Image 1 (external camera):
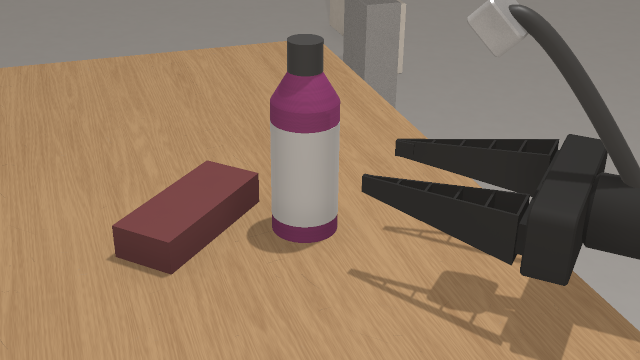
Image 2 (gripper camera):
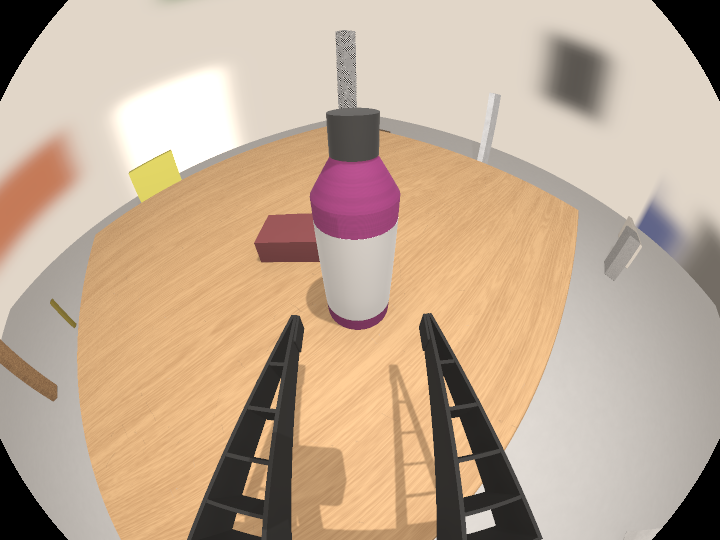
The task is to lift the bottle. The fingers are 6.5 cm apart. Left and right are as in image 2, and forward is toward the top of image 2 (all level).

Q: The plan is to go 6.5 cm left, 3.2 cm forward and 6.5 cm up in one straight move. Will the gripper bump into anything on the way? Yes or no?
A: No
